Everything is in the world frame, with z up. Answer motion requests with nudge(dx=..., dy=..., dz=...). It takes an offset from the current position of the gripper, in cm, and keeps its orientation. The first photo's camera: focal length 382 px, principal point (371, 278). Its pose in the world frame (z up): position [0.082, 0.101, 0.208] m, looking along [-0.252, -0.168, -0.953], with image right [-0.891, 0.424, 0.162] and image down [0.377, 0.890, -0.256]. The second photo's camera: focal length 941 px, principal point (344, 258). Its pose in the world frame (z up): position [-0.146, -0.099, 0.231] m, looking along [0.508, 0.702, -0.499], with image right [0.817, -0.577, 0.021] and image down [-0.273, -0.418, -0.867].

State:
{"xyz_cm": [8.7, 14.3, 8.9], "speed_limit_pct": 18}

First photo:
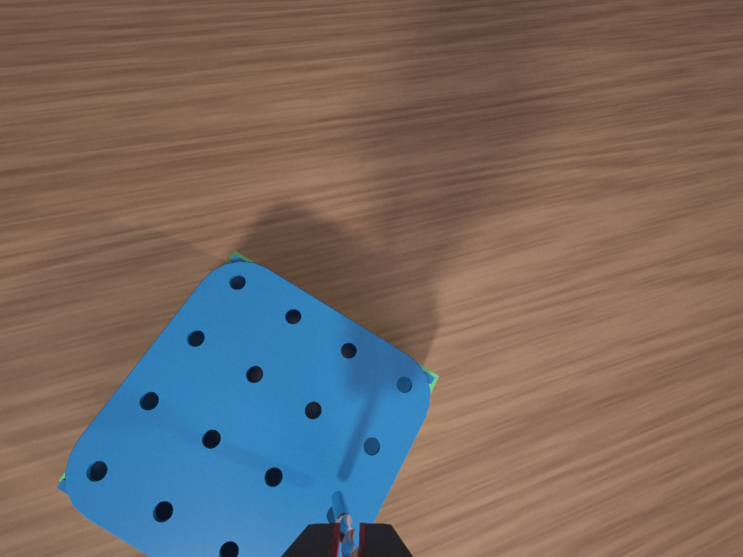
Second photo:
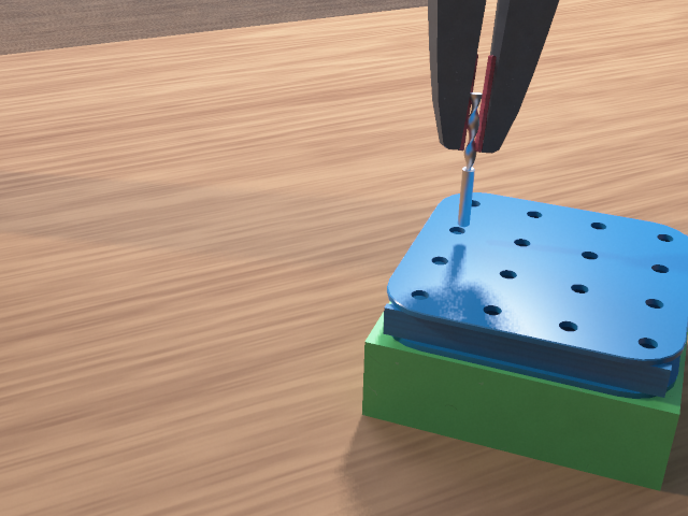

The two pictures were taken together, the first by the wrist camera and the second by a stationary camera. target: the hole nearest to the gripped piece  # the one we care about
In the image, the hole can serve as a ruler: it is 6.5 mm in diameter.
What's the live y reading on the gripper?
14.3
